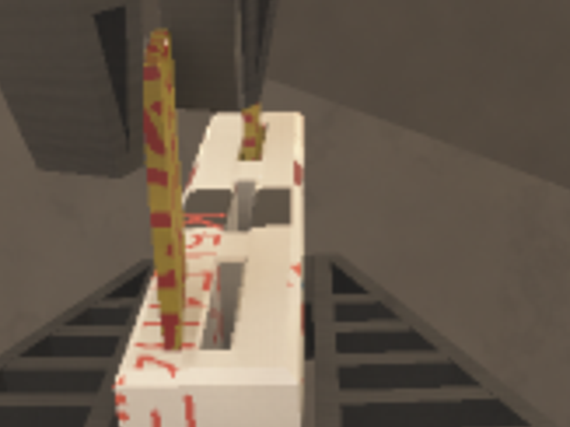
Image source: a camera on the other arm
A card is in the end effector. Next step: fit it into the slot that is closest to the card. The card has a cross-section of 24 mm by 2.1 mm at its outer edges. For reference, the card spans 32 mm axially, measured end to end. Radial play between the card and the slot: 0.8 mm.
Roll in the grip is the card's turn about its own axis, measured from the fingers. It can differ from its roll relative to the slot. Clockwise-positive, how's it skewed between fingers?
-27°
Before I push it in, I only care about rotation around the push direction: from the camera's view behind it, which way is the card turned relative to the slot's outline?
Counterclockwise
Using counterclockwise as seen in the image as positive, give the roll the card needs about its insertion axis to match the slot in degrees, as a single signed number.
-5
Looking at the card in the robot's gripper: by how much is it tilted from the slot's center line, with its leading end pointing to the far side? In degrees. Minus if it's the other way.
0
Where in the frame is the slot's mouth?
[223, 298]
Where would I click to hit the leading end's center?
[176, 306]
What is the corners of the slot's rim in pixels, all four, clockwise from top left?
[217, 259], [243, 258], [230, 346], [198, 347]
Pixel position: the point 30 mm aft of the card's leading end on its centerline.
[157, 62]
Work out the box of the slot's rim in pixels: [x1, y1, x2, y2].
[198, 258, 243, 347]
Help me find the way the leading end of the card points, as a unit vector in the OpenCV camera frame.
[0.02, 0.93, 0.36]
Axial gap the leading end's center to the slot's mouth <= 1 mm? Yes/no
Yes
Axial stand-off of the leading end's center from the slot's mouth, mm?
0.4 mm
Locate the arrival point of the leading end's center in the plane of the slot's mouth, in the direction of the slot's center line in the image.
[176, 309]
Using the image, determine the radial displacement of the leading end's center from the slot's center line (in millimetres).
6.2 mm
